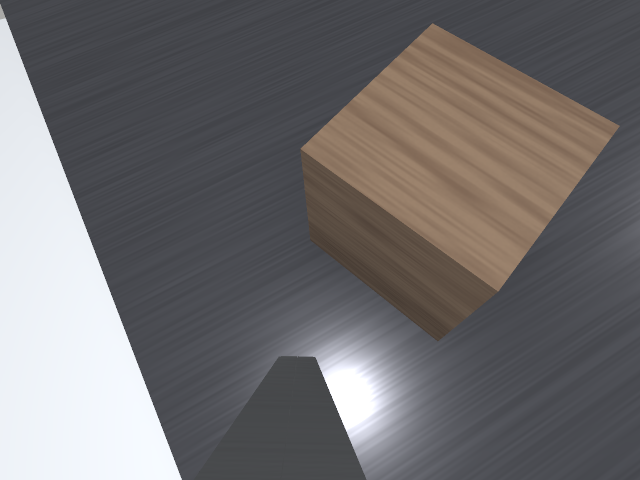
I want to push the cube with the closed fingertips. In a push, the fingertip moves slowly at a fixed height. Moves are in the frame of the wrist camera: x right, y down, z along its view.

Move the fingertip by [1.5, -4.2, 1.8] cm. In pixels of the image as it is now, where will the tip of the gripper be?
[346, 224]

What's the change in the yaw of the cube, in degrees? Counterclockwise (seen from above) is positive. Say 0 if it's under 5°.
-15

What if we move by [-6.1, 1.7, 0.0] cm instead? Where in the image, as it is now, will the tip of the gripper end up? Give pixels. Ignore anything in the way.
[89, 422]

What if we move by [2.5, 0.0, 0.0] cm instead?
[382, 364]

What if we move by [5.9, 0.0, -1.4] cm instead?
[520, 380]
